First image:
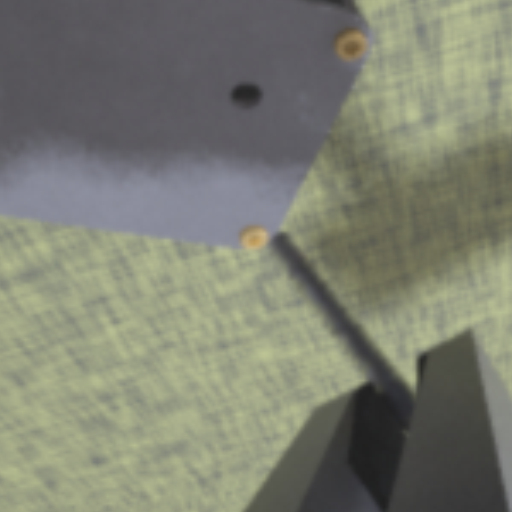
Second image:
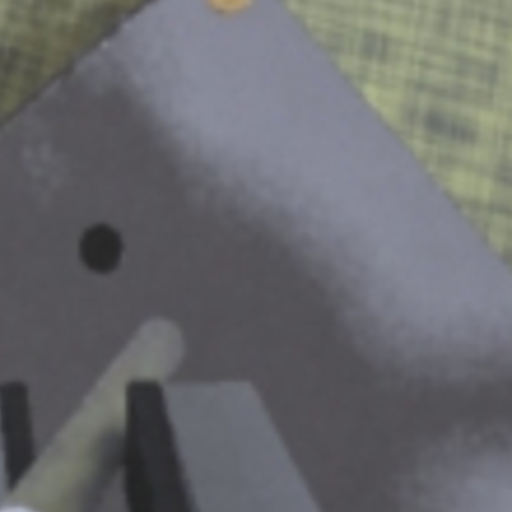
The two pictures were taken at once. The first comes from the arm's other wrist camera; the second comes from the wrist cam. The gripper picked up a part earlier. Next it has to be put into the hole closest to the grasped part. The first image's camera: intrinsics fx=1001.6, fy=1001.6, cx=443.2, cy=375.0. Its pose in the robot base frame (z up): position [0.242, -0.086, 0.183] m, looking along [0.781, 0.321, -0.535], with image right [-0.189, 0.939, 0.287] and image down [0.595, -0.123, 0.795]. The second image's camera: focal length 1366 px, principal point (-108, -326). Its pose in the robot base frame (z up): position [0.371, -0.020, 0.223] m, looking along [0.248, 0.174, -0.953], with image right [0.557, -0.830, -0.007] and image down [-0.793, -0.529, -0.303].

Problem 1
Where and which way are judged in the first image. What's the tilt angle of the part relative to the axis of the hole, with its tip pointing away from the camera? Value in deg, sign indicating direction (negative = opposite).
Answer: 7
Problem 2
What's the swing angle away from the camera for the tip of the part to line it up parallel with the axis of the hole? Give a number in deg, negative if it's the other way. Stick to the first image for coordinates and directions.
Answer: -7
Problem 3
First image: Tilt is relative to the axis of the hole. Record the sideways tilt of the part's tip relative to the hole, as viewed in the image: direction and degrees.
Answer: Left, 16°
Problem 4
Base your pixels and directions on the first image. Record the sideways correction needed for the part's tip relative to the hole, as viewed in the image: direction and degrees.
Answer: Right, 16°
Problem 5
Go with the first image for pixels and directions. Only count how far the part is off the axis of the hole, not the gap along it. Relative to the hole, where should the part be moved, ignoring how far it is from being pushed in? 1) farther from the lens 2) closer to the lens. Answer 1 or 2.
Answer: 1
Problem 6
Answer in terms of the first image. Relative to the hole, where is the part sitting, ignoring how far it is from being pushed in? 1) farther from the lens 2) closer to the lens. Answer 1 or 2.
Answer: 2
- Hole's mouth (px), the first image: (246, 96)
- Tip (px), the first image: (279, 244)
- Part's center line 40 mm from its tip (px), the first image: (398, 395)
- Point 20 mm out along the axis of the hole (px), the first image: (265, 165)
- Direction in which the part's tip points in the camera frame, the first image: [-0.53, -0.62, 0.58]
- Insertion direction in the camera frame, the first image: [-0.29, -0.79, 0.54]
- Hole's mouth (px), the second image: (102, 249)
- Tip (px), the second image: (160, 343)
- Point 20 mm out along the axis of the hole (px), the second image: (125, 265)
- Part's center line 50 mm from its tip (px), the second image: (74, 472)
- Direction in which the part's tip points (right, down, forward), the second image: [0.30, 0.27, 0.92]
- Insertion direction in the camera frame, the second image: [0.01, 0.30, 0.95]
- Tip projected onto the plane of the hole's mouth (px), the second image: (101, 289)
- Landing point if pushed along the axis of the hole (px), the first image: (233, 77)
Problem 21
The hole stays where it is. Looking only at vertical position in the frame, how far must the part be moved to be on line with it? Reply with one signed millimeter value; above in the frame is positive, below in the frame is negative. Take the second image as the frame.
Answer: +5 mm
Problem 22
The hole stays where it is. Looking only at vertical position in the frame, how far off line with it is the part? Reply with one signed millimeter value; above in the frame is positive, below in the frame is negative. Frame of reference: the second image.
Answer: -5 mm
